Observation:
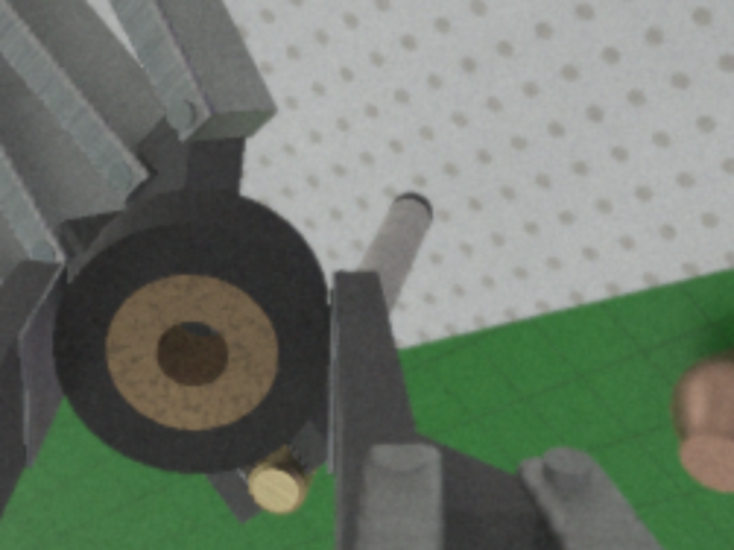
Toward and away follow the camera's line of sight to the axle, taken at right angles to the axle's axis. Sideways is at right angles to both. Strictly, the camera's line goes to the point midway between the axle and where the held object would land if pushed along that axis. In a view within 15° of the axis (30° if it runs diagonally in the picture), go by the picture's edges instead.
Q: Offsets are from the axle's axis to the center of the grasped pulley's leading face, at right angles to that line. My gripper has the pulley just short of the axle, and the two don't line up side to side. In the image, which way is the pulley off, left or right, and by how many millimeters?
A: Left, 23.0 mm

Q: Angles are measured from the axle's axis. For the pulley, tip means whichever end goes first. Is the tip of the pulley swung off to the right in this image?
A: No.

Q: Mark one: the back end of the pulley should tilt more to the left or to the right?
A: left

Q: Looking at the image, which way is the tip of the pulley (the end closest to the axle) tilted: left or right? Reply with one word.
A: left

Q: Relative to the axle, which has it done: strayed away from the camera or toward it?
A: toward
